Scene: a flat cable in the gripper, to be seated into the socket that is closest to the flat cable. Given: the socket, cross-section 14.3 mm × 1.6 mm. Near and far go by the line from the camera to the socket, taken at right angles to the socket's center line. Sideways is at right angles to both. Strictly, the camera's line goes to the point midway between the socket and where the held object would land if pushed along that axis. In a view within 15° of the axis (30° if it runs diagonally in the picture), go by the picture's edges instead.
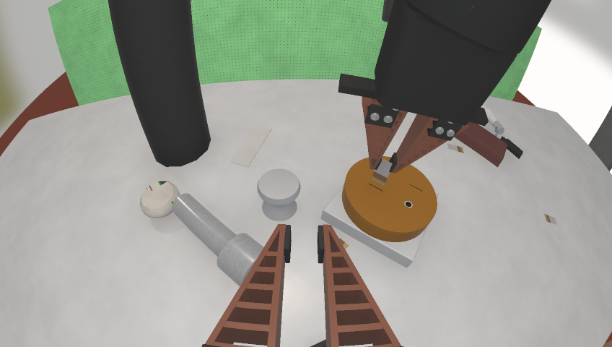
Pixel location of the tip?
(377, 182)
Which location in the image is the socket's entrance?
(375, 187)
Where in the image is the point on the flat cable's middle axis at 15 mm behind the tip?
(382, 170)
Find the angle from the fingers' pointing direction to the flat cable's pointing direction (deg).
17
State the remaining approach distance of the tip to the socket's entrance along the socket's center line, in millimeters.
4.4 mm
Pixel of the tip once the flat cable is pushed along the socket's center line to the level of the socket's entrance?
(376, 185)
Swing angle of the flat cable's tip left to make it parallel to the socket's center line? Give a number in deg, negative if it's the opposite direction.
2
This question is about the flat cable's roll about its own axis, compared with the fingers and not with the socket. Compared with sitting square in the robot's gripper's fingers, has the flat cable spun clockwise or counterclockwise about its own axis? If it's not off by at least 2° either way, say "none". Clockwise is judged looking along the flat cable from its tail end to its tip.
clockwise
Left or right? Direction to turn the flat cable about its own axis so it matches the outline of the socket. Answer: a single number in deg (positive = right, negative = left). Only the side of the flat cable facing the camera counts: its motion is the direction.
2
